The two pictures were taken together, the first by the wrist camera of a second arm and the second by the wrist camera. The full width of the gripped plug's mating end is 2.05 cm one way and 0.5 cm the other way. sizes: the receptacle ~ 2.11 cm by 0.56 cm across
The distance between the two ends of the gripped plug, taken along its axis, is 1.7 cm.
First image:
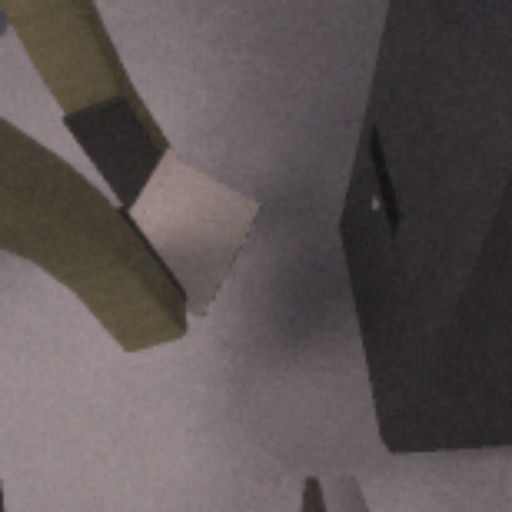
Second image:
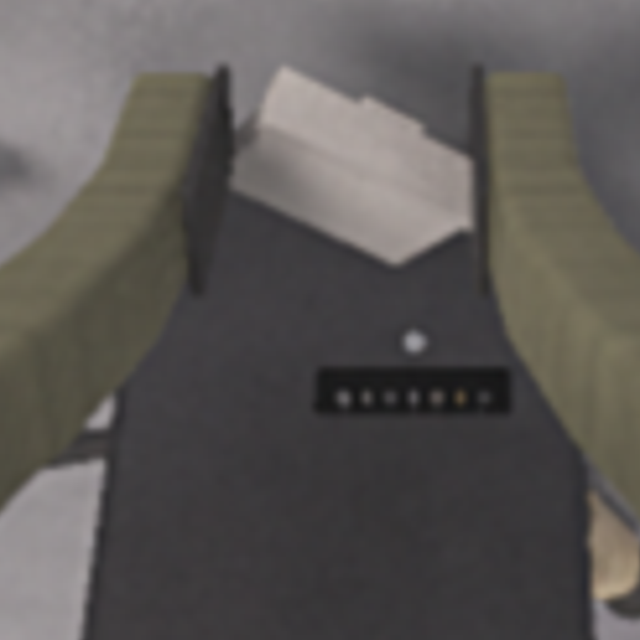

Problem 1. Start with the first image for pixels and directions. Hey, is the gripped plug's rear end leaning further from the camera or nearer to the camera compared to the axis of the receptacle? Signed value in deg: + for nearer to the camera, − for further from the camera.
-6
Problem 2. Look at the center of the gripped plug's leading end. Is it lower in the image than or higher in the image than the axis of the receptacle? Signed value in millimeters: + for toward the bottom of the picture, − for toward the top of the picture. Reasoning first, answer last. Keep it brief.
Leading end at (233, 261), receptacle at (383, 179)
Gap along the axis ≈ 24.4 mm
Pushed straight in, it lands at (385, 258)
Its miss has a component of 79.2 px toward the bottom of the picture
Scale that way ≈ 6.3 px/mm
Offset = 79.2 / 6.3 = 12.6 mm
Final answer: 12.6
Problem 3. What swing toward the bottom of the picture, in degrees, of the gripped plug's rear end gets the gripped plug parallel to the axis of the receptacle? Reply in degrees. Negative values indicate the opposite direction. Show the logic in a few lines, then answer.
Leading end at (233, 261)
10 mm back along its center line: (176, 231)
If it were straight, that would be at (168, 262)
The difference has a component of 31.3 px toward the top of the picture
At about 6.45 px/mm, that's 31.3 / 6.45 = 4.9 mm
Its rear end leans asin(4.9 / 10) = 29° that way, so its leading end points toward the bottom of the picture
Final answer: 29
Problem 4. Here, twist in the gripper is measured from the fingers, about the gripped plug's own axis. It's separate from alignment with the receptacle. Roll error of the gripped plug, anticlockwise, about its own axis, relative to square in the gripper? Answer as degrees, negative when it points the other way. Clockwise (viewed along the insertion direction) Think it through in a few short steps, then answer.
Across its leading end, its midline runs from (205, 315) to (259, 210)
Square in the fingers, that would run from (211, 305) to (253, 221)
So it's rolled about 18° clockwise
Final answer: -18
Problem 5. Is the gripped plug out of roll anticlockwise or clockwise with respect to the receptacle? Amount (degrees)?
clockwise, 15°
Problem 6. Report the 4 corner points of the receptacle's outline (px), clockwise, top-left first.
(374, 121), (400, 217), (393, 241), (368, 146)
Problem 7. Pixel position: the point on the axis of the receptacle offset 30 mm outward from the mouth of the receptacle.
(196, 181)
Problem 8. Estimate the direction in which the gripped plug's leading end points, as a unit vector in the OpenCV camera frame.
[0.88, 0.47, -0.06]
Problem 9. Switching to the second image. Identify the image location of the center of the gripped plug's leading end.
(313, 200)
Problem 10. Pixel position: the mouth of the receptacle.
(413, 390)
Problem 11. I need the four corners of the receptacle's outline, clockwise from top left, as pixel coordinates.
(315, 367), (512, 367), (513, 414), (312, 414)
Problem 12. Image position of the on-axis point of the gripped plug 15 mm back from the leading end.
(373, 156)
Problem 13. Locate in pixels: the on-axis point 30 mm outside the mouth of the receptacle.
(408, 243)
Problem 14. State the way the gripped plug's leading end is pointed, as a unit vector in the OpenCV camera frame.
[-0.42, 0.32, 0.85]
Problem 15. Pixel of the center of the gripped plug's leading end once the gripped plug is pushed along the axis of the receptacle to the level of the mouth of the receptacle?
(328, 321)
